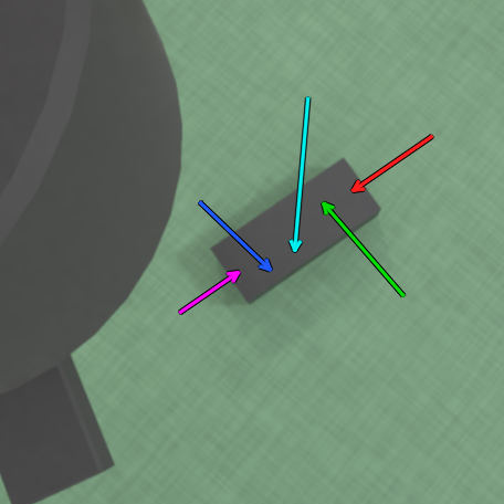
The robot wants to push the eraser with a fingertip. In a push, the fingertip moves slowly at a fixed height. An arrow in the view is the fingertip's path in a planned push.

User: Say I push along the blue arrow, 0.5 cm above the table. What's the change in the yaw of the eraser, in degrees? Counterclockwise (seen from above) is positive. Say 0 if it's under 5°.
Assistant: 37
